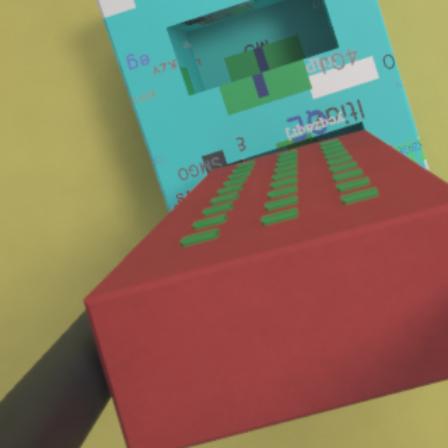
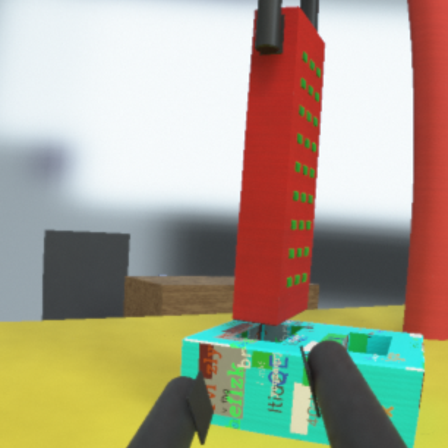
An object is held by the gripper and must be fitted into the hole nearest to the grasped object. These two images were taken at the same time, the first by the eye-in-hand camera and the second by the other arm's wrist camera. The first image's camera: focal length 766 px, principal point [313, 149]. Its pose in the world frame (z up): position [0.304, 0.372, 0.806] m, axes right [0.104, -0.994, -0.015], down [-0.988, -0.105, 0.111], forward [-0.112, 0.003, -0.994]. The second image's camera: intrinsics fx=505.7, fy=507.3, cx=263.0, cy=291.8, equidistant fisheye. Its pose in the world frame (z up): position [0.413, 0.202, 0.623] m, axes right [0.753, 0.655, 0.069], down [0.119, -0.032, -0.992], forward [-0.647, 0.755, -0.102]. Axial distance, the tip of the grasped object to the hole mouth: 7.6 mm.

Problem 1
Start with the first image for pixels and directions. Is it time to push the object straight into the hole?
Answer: No. Swing the object's rear end 2 degrees left, pivoting on its tip. Roll it 3 degrees counterclockwise, as seen from its rear end. Then push it straight in.

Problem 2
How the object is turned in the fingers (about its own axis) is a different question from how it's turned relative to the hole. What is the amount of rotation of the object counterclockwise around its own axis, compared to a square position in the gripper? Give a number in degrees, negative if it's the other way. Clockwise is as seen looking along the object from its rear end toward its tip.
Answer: 0
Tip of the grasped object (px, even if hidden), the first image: [297, 183]
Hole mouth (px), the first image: [298, 178]
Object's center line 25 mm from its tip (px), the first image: [297, 195]
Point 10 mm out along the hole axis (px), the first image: [297, 183]
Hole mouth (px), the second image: [271, 331]
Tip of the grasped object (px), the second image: [272, 314]
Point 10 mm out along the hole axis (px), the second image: [273, 309]
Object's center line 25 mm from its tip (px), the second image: [276, 259]
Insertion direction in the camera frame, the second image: [-0.07, 0.99, 0.10]
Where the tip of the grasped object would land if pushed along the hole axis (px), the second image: [271, 331]
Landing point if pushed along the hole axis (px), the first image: [298, 179]

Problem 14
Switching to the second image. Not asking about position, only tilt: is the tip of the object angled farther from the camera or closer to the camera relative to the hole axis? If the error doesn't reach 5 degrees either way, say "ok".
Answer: ok

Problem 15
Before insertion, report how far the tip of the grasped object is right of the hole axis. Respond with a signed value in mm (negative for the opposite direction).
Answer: -0.2
